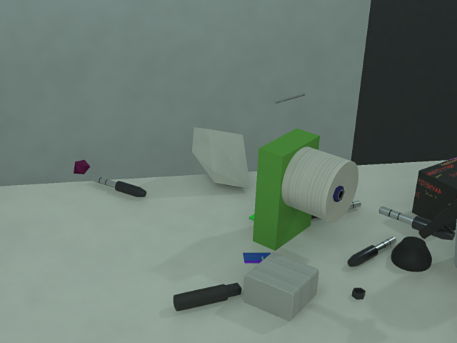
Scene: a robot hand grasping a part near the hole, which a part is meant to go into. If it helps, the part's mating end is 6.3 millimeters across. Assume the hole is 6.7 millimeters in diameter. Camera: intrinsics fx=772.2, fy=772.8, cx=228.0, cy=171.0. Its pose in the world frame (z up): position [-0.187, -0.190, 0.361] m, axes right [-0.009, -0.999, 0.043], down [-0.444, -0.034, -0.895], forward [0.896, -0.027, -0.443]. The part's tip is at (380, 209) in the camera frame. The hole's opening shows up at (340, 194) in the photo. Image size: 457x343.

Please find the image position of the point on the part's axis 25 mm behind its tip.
(408, 220)

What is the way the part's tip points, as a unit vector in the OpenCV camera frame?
[-0.79, -0.30, 0.53]

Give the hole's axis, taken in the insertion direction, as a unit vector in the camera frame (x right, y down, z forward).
[-0.79, -0.30, 0.53]

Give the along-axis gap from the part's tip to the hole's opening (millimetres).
37.5 mm

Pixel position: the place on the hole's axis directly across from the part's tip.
(381, 209)

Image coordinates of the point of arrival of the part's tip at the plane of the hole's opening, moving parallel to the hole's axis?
(339, 194)

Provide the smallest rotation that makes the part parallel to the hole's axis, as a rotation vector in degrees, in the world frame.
[0, 0, 0]

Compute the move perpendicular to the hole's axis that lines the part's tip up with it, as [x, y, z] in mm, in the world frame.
[1.8, -1.4, -0.9]
